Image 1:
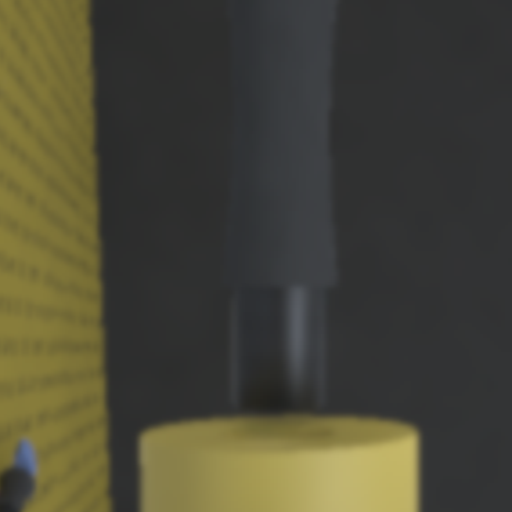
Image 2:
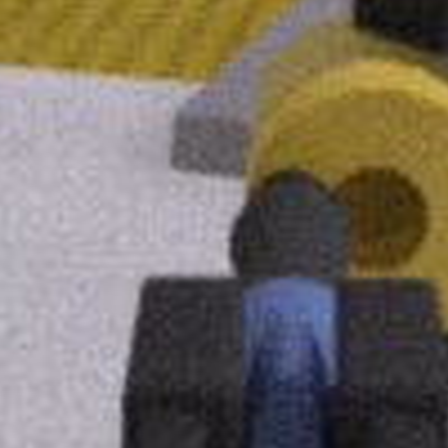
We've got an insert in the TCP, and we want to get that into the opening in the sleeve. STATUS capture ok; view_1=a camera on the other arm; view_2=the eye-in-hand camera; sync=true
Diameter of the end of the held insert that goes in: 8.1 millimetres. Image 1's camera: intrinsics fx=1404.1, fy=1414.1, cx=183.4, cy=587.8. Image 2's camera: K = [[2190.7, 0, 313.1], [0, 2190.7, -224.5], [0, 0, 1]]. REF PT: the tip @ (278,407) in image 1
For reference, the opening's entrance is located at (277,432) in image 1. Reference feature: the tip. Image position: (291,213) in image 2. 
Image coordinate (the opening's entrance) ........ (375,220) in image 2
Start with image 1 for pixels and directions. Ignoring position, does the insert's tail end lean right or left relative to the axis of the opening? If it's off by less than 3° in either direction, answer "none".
none
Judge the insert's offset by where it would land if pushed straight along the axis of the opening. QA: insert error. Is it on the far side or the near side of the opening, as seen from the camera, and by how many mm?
Far side, 7 mm
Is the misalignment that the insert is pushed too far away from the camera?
Yes
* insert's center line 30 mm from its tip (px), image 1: (281,47)
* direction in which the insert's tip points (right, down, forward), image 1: [0.01, 0.97, 0.23]
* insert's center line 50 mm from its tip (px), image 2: (287,410)
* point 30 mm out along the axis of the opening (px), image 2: (389,332)
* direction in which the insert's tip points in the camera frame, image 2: [-0.01, -0.05, 1.00]
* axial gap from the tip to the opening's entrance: 1 mm
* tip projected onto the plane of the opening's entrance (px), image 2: (291,209)
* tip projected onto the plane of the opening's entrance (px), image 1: (278,422)
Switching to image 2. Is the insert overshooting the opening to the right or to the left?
left
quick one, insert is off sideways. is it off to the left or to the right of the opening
to the left
